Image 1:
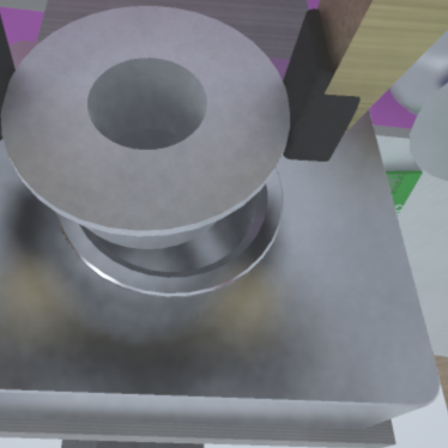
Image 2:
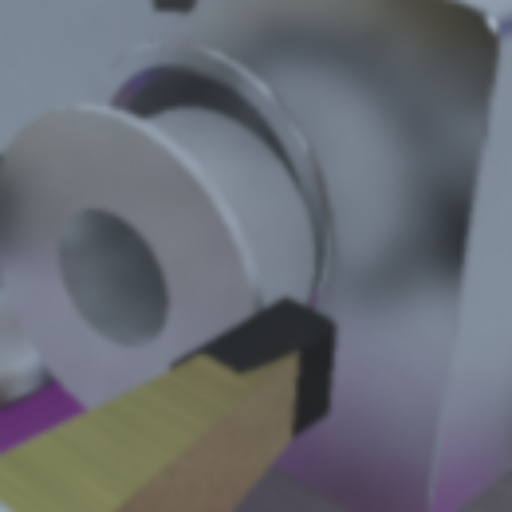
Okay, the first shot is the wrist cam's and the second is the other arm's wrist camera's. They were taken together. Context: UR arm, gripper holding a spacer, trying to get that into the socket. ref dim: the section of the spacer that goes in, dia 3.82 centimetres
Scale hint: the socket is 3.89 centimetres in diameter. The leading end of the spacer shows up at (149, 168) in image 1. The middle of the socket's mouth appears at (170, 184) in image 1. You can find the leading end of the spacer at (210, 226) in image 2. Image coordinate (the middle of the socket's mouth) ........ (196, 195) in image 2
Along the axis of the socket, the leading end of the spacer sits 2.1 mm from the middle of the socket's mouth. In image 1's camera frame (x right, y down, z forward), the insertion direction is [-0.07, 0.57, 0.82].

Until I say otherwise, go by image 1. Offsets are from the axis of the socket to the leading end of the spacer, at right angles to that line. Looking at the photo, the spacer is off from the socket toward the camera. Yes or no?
No
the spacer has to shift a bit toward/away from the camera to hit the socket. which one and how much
toward, 2.7 mm
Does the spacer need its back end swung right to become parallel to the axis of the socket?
yes
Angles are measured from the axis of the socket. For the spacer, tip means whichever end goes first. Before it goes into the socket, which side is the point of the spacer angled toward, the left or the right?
It's angled toward the right.
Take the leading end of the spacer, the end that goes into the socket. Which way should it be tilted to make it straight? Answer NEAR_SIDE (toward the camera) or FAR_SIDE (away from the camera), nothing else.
NEAR_SIDE
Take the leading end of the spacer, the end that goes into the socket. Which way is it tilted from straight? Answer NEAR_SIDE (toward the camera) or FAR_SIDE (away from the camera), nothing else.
FAR_SIDE
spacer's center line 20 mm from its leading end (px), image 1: (147, 109)
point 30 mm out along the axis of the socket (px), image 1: (181, 89)
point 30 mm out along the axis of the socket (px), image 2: (56, 266)
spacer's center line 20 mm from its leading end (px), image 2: (122, 272)
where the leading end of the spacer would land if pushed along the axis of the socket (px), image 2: (219, 221)
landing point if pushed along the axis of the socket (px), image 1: (149, 173)
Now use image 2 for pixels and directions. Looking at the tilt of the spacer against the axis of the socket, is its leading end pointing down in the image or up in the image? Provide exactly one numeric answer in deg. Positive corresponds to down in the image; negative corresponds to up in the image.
0
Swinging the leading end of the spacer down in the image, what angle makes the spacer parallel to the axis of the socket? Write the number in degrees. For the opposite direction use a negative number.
0
